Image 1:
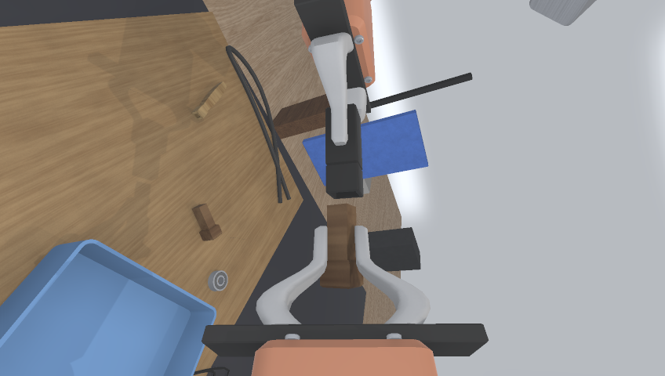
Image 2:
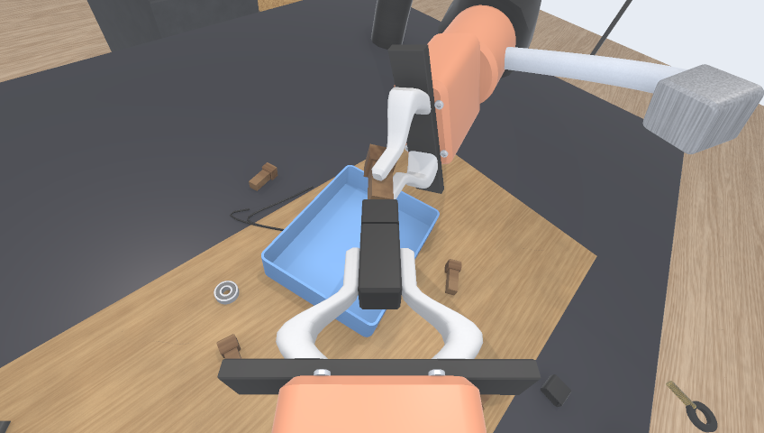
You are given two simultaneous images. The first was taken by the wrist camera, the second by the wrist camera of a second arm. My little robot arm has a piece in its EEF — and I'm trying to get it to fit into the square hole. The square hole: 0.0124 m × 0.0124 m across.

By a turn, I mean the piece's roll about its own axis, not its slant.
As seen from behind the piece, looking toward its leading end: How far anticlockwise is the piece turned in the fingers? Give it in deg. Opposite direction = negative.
27
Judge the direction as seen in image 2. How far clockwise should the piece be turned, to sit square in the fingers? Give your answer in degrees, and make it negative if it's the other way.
-27
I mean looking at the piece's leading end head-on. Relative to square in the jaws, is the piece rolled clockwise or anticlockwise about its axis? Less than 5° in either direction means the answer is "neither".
Clockwise
